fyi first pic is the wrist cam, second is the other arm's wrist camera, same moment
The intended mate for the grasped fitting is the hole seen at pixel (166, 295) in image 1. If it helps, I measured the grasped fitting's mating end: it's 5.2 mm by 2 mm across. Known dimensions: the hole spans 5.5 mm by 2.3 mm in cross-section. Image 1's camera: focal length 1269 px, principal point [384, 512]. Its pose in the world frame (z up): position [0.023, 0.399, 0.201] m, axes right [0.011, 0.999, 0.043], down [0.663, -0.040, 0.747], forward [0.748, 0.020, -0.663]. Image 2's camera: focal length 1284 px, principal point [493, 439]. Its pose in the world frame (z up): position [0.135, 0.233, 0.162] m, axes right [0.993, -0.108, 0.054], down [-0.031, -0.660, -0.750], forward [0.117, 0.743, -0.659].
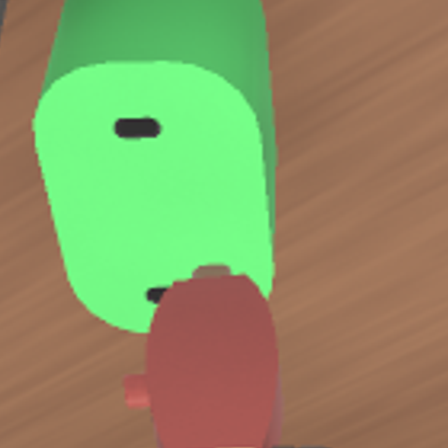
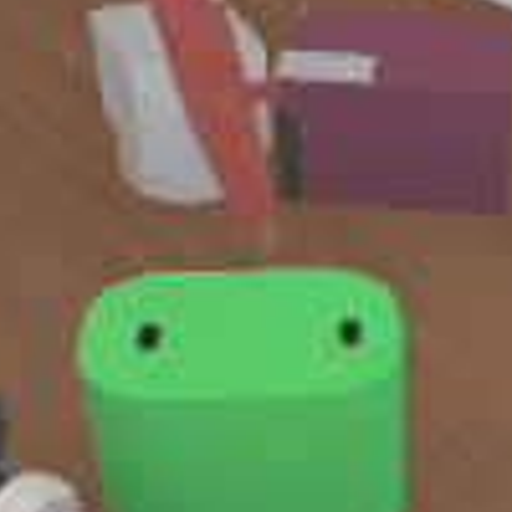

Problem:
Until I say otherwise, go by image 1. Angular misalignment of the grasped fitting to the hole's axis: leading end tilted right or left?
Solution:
Left
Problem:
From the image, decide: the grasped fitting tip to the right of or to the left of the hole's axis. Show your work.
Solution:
Leading end at [211, 270], hole at [166, 295]
Gap along the axis ≈ 8.1 mm
Pushed straight in, it lands at [214, 232]
Its miss has a component of 42.0 px right
Scale that way ≈ 7.34 px/mm
Offset = 42.0 / 7.34 = 5.7 mm
Answer: Right
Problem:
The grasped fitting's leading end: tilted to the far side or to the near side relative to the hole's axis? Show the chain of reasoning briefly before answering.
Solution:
Leading end at [211, 270]
30 mm back along its center line: [215, 380]
If it were straight, that would be at [199, 431]
The difference has a component of 46.4 px to the near side
At about 6.37 px/mm, that's 46.4 / 6.37 = 7.3 mm
Its back end leans asin(7.3 / 30) = 14° that way, so its leading end points to the far side
Answer: Far side
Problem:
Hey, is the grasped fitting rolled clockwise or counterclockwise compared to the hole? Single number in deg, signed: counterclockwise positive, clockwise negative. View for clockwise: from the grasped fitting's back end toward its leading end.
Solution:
1
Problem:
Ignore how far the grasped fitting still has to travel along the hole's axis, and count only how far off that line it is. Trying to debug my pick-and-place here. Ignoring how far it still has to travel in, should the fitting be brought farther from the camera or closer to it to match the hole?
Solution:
Farther
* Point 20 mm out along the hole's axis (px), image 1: [155, 391]
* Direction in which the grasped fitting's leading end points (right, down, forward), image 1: [-0.12, -0.57, 0.81]
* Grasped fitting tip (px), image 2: [270, 250]
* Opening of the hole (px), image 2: [349, 332]
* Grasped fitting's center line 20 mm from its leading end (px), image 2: [223, 112]
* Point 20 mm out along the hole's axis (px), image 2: [346, 203]
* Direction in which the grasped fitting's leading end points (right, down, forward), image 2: [0.19, 0.77, 0.60]
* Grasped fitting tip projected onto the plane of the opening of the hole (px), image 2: [274, 300]
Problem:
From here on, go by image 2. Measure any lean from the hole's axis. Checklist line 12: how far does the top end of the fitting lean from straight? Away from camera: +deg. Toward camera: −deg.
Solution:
5°
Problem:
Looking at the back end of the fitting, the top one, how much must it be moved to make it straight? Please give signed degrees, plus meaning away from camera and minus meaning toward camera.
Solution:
-5°
